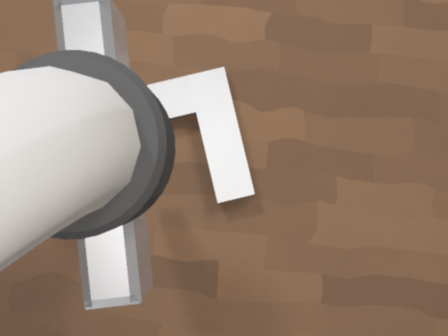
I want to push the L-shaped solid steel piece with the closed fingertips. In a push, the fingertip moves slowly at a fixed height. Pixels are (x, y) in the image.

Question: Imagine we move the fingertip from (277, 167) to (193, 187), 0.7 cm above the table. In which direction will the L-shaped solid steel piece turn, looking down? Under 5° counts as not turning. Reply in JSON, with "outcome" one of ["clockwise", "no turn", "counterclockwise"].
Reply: {"outcome": "clockwise"}

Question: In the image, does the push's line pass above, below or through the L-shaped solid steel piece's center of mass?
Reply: Below it

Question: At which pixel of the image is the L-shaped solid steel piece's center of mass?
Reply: (206, 125)

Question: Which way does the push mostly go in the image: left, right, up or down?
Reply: left
